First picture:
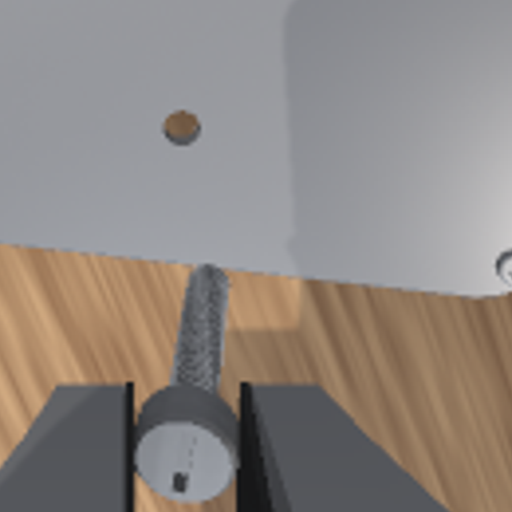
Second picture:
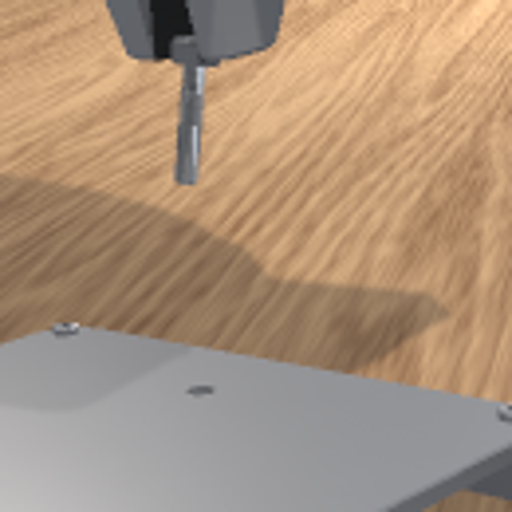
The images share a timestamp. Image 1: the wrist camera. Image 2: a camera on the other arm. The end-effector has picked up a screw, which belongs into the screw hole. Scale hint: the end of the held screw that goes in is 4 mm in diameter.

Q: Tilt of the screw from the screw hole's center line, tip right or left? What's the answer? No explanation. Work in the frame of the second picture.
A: left
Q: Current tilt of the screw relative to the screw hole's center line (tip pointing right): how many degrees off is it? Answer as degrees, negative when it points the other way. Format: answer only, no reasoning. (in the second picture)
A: -9
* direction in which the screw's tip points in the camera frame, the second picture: [-0.05, 0.96, 0.28]
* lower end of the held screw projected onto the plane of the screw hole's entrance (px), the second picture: (202, 387)
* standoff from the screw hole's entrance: 34 mm
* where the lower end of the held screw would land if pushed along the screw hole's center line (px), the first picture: (187, 139)
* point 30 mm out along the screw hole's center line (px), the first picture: (197, 246)
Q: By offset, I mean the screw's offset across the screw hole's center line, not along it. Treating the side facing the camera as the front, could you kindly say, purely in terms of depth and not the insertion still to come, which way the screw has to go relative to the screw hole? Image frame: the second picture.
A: Toward the front
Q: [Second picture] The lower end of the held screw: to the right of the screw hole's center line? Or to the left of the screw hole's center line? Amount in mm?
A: 0 mm
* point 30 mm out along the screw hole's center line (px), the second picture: (186, 208)
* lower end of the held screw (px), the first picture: (208, 282)
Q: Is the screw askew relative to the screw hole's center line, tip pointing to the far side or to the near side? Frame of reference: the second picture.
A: far side
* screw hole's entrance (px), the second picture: (200, 390)
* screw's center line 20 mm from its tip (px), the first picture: (187, 437)
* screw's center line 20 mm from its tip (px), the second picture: (195, 56)
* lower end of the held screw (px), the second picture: (185, 182)
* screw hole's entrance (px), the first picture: (181, 128)
